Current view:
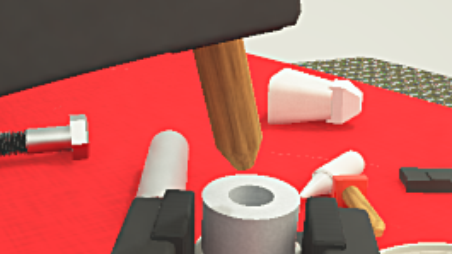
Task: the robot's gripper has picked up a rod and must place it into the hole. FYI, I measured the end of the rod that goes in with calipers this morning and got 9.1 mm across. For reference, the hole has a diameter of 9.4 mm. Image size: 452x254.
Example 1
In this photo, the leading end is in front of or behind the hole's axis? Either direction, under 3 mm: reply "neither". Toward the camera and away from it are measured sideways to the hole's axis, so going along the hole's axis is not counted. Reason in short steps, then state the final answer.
Leading end at [244, 165], hole at [251, 195]
Gap along the axis ≈ 7.0 mm
Pushed straight in, it lands at [242, 196]
Its miss has a component of 2.0 px toward the viewer
Scale that way ≈ 2.27 px/mm
Offset = 2.0 / 2.27 = 0.9 mm
=> neither

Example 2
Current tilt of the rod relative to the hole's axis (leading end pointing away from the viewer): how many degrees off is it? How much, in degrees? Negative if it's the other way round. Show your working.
If it were straight, the rod would be seen about 66° from end-on
It's seen about 59° from end-on
Its rear end leans 66 - 59 = 7° toward the viewer, so its leading end points away from the viewer
=> 7

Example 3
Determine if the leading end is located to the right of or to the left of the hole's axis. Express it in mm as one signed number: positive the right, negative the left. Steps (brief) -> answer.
Leading end at [244, 165], hole at [251, 195]
Gap along the axis ≈ 7.0 mm
Pushed straight in, it lands at [242, 196]
Its miss has a component of 8.6 px to the left
Scale that way ≈ 4.98 px/mm
Offset = 8.6 / 4.98 = 1.7 mm
=> -1.7

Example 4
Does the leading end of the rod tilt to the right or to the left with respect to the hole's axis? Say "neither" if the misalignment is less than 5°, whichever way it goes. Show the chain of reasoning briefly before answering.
Leading end at [244, 165]
20 mm back along its center line: [223, 72]
If it were straight, that would be at [249, 66]
The difference has a component of 25.0 px to the left
At about 5.5 px/mm, that's 25.0 / 5.5 = 4.5 mm
Its rear end leans asin(4.5 / 20) = 13° that way, so its leading end points to the right
=> right

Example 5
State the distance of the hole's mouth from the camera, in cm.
12.8 cm

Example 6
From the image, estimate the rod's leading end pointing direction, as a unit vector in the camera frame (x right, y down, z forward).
[0.16, 0.81, 0.56]

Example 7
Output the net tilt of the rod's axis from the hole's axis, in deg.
15°
